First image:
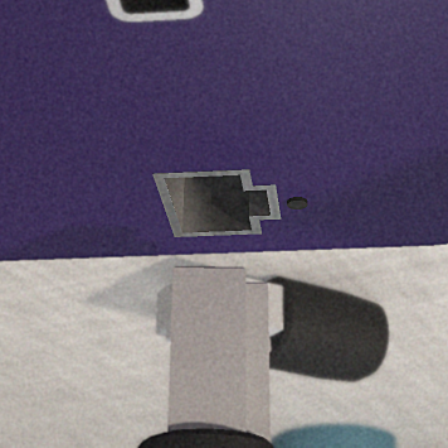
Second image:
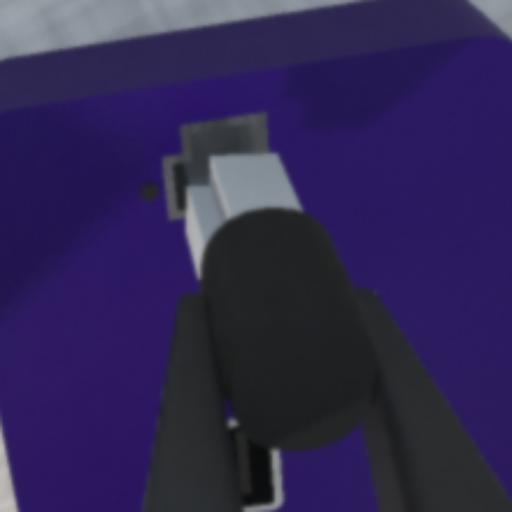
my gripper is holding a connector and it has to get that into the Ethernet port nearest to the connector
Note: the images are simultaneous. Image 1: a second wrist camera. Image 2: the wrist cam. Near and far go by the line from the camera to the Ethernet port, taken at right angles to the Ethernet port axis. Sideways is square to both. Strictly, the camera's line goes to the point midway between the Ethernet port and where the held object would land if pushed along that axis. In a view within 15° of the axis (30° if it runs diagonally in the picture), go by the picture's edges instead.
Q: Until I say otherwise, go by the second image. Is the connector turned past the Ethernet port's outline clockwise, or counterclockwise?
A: clockwise

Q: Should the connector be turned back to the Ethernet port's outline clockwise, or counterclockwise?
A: counterclockwise

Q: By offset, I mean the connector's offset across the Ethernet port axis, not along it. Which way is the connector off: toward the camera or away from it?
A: Toward the camera, 0.7 mm.

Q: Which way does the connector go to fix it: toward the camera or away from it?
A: Away from the camera, 0.7 mm.
